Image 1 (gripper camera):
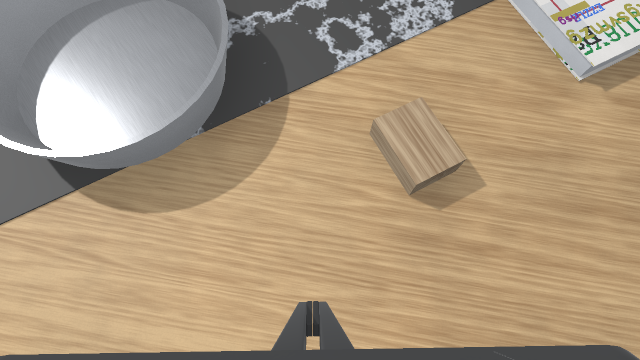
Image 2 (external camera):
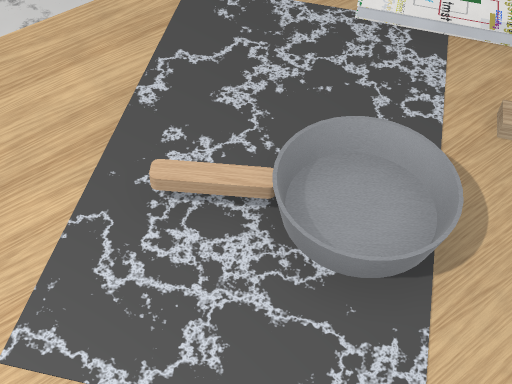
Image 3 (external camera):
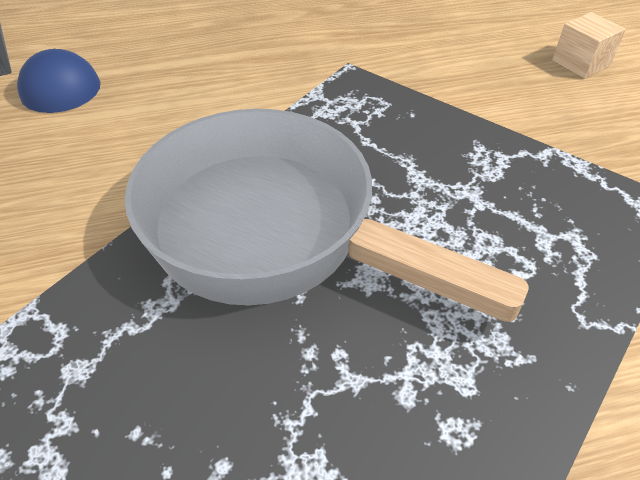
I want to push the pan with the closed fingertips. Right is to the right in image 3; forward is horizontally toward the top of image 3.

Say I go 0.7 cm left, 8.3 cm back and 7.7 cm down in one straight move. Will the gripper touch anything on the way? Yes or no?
Yes
